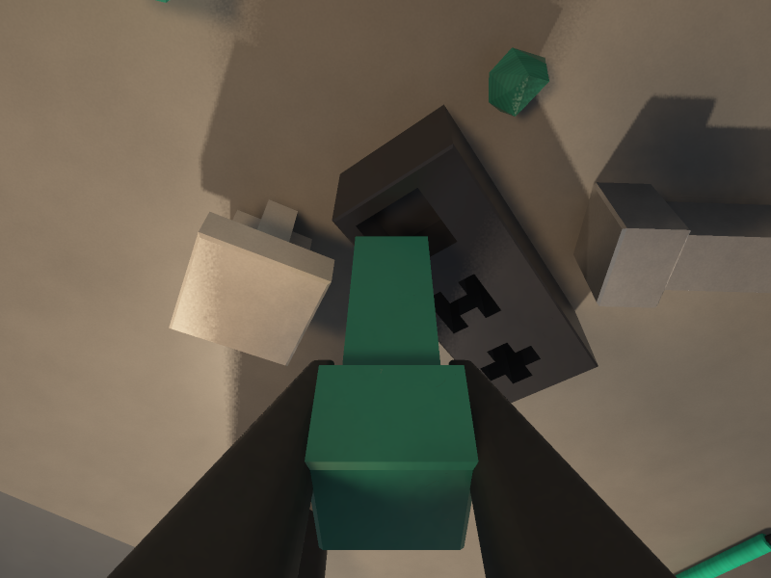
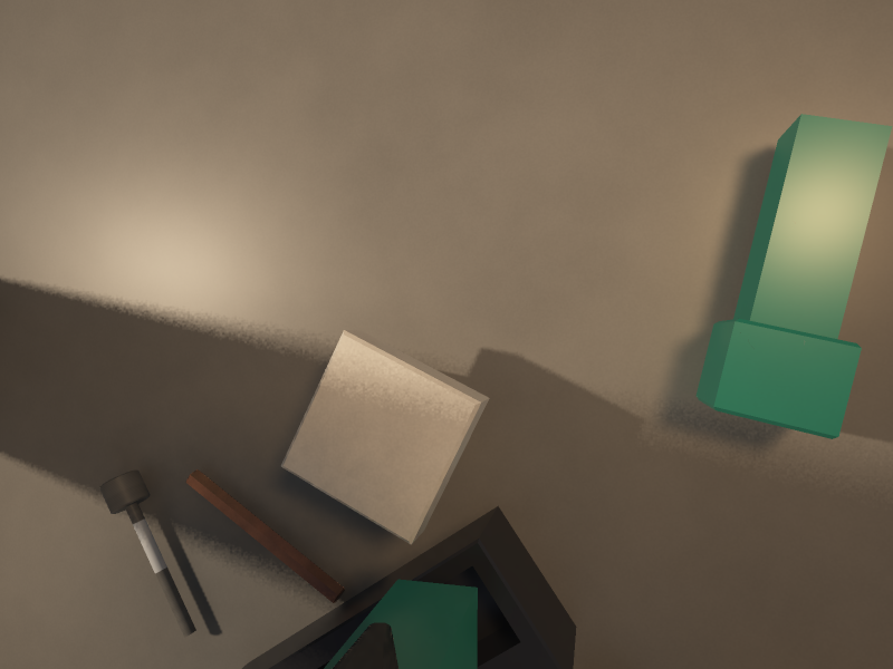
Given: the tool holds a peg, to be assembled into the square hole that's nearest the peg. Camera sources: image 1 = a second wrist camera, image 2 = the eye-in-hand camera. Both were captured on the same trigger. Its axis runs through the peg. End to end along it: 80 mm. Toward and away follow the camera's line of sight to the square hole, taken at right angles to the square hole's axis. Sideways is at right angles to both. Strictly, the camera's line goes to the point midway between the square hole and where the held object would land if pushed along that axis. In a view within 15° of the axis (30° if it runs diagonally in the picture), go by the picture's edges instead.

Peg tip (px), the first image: [391, 265]
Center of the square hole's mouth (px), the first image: [407, 233]
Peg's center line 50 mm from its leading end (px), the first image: [391, 390]
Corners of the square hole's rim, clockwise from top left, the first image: [355, 226], [417, 187], [457, 241], [397, 275]
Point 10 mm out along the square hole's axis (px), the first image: [407, 251]
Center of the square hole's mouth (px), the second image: [461, 624]
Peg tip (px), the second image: [436, 624]
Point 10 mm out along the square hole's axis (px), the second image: [453, 641]
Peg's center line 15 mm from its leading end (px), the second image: [420, 653]
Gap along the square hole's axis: 12.1 mm
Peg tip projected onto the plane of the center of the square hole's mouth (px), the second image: [448, 604]
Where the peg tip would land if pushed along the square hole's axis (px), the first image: [391, 244]
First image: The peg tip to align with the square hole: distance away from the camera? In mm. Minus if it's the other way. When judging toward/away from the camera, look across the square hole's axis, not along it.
-3.8
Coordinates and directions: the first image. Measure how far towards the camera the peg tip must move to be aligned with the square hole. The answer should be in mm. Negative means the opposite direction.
3.8
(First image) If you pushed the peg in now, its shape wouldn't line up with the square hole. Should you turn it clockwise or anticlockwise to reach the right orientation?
Turn it anticlockwise.
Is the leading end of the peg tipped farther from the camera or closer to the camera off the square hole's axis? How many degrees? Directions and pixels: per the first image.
0°
